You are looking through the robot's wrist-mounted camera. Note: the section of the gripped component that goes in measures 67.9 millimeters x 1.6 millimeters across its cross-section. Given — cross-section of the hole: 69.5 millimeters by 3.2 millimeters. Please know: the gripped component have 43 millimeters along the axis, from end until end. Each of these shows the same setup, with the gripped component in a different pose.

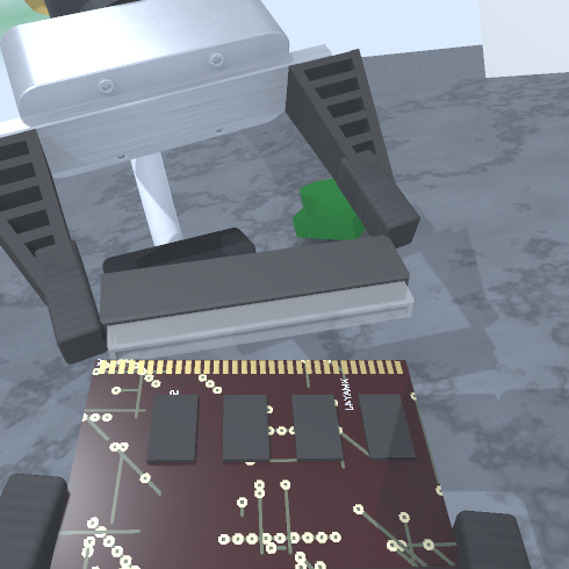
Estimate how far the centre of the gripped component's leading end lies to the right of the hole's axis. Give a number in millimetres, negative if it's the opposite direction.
-4.6
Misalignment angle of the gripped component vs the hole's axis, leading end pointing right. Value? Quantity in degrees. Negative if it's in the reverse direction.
9
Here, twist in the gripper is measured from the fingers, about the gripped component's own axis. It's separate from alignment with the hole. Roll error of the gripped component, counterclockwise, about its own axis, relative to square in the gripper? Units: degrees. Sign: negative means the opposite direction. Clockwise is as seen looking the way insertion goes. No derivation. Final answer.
-1
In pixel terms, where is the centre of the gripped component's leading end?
[253, 361]

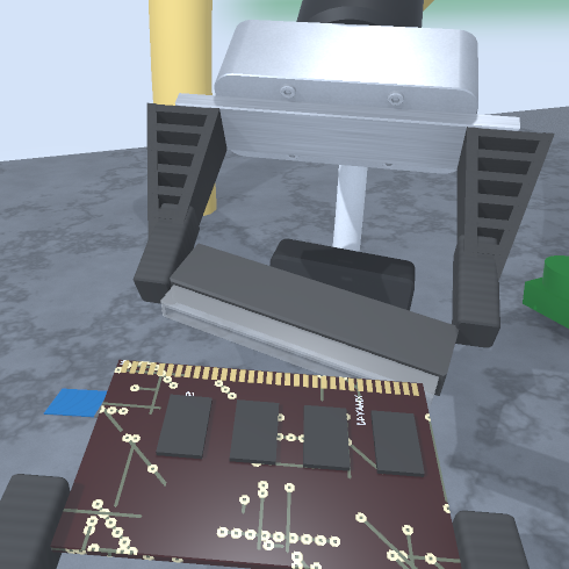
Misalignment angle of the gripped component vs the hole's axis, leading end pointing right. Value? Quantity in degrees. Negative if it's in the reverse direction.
-18
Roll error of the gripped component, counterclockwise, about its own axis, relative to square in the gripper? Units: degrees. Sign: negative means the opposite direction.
0
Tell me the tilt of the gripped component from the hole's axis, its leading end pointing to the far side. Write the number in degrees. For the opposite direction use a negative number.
13
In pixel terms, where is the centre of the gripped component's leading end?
[270, 373]

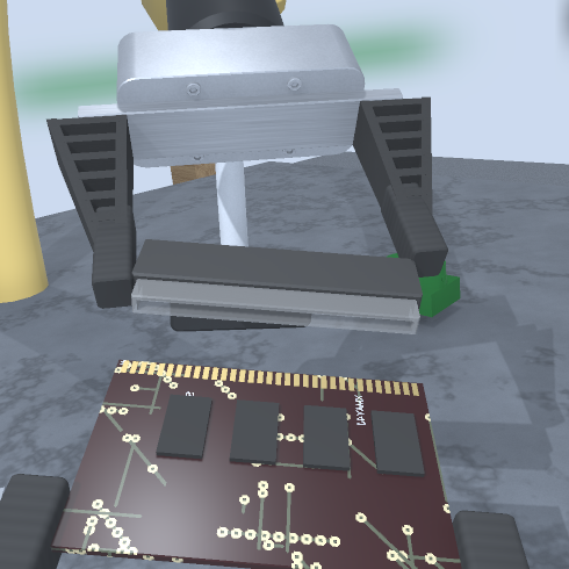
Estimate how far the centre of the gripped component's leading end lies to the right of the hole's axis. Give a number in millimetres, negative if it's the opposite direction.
0.0
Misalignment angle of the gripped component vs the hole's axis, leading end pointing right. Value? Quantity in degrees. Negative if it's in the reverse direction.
0
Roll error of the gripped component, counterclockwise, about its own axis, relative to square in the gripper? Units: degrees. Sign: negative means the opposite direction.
0
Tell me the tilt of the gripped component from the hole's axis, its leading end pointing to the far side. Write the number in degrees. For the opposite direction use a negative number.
0
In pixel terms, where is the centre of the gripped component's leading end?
[270, 373]

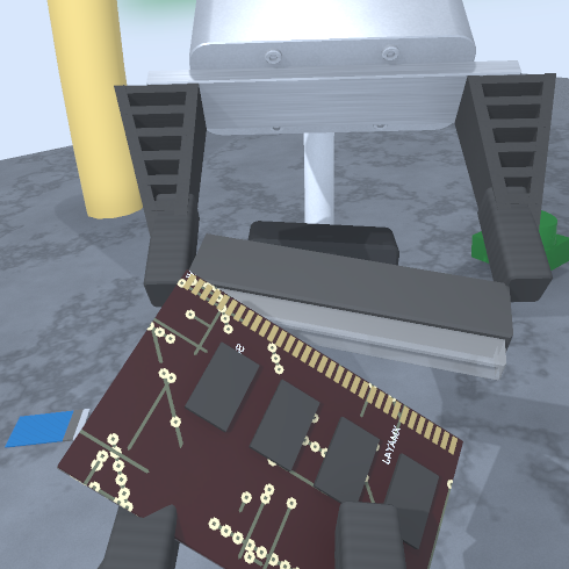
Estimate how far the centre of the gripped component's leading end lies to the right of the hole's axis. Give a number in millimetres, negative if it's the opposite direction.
-1.7
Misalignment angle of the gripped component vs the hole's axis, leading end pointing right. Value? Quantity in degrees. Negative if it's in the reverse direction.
11
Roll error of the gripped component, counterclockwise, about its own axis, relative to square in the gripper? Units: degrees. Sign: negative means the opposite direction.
-19
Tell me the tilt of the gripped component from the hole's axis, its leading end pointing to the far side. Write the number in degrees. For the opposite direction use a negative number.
-11
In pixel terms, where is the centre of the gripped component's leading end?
[325, 356]

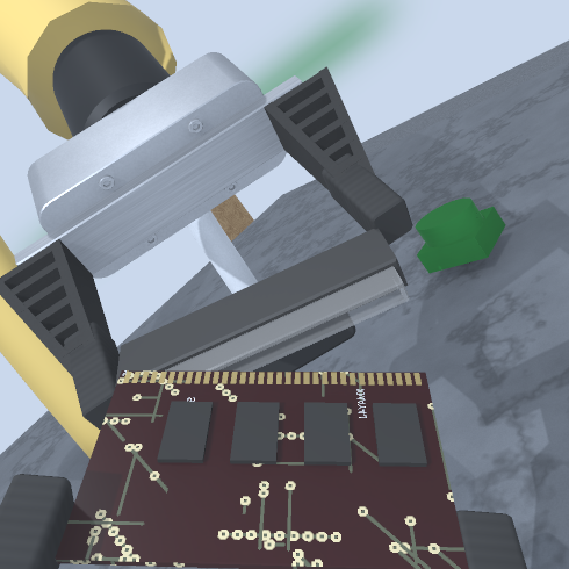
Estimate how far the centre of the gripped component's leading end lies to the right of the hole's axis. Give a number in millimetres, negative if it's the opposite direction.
0.6
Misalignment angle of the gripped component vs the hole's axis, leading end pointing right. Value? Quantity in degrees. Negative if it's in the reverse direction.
11
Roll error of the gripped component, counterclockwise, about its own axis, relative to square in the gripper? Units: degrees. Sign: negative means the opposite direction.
6
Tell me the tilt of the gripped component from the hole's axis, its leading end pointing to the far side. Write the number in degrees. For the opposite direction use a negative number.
-3
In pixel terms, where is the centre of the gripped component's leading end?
[271, 373]

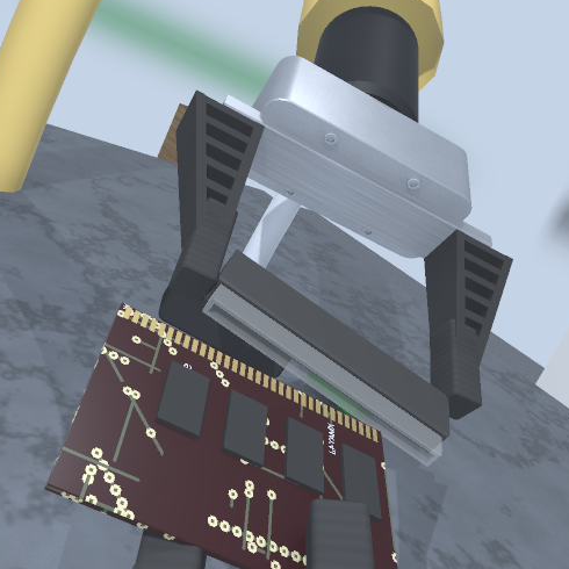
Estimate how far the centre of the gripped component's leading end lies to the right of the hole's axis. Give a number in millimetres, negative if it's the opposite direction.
-15.4
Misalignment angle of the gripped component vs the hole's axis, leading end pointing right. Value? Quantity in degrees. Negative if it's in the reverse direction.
-12
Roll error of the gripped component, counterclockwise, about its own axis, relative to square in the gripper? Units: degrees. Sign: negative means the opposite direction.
-29
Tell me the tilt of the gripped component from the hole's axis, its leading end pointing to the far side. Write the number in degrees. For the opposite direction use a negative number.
-4
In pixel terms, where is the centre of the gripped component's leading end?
[257, 372]

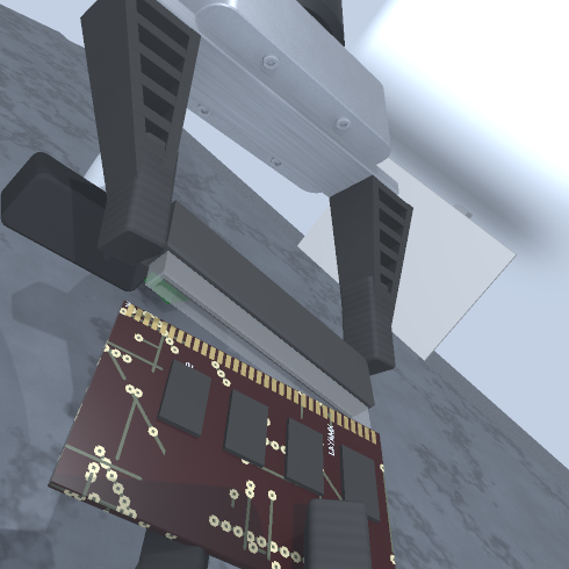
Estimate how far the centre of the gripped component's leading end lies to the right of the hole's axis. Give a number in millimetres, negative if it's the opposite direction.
-2.7
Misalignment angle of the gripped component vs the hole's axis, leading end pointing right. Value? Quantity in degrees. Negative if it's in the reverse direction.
4
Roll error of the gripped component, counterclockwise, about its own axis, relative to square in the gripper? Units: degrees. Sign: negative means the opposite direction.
-31
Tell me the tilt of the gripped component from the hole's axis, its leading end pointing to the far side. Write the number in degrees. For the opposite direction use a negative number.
5
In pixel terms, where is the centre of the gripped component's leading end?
[257, 372]

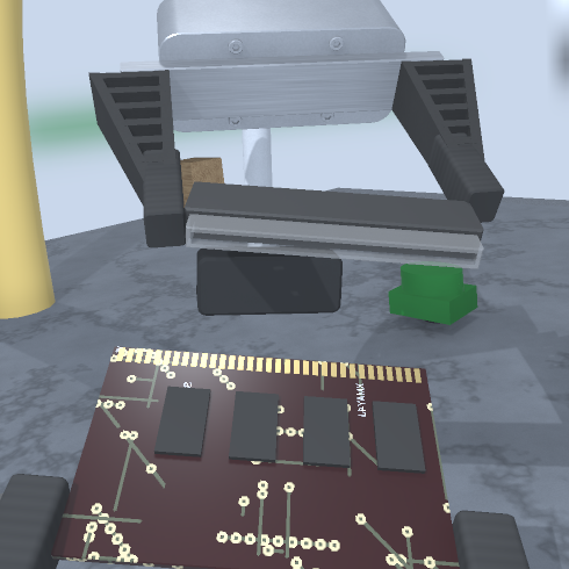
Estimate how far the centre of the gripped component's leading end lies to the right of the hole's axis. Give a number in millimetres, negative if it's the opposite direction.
-14.4
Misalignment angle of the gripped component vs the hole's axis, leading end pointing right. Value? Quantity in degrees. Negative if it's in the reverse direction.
0
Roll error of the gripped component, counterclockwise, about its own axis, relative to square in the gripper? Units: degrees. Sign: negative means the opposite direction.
0
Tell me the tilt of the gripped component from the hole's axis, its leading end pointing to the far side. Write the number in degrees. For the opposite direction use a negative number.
-12
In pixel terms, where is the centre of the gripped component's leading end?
[269, 359]
